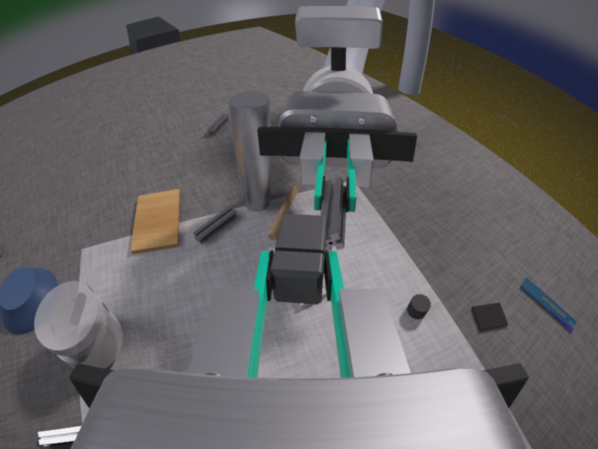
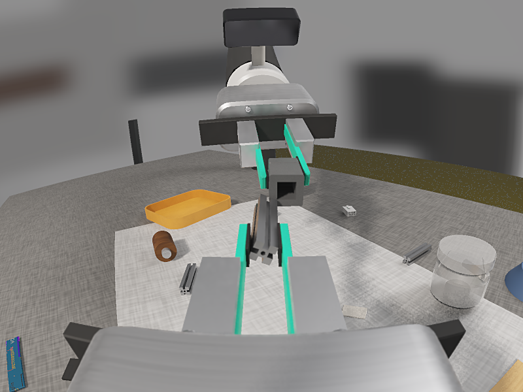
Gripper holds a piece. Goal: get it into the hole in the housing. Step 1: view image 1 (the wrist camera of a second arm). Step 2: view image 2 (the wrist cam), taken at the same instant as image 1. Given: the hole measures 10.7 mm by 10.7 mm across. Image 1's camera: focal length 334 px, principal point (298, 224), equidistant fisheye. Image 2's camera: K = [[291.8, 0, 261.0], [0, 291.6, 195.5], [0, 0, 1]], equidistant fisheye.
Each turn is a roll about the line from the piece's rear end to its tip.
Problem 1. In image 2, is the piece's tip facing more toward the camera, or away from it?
away

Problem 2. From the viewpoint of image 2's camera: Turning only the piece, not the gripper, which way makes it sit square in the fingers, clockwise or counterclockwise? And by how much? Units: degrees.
22° counterclockwise
